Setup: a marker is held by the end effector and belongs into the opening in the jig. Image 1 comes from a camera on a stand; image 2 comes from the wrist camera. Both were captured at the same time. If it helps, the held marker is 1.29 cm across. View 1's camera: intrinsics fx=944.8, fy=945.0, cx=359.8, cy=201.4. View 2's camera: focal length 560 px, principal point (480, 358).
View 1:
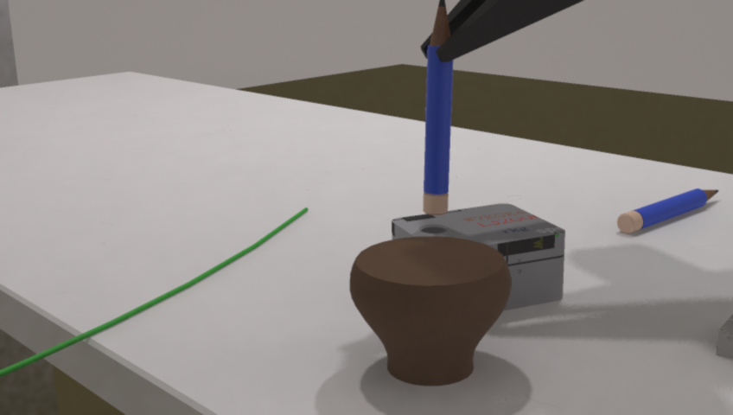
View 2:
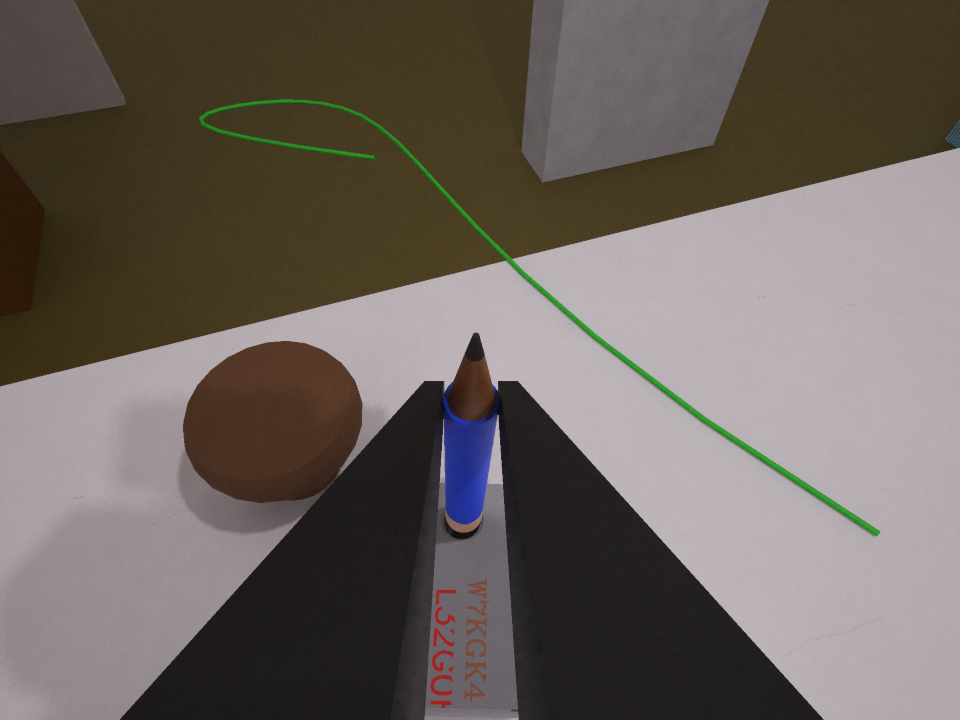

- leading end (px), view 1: (435, 212)
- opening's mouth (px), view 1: (433, 228)
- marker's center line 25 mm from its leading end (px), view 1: (436, 165)
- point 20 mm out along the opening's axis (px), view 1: (433, 191)
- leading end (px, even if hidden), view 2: (463, 515)
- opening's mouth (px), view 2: (462, 520)
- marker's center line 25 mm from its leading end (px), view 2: (465, 490)
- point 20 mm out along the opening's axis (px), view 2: (461, 499)
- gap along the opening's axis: 8 mm
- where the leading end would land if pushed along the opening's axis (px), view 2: (463, 523)
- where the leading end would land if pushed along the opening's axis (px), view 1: (435, 228)

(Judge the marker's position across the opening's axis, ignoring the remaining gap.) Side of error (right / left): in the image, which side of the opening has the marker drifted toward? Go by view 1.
Right

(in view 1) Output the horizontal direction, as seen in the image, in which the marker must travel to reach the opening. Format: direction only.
left

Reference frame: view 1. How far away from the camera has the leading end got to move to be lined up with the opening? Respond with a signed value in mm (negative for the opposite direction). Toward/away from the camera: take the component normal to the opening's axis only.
-1

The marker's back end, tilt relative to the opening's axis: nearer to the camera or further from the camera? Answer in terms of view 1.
further

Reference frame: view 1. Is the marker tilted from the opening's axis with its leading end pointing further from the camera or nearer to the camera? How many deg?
nearer, 3.2°

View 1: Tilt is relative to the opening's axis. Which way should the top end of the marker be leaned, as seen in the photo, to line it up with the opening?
Left

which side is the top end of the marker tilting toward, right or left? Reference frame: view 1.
right
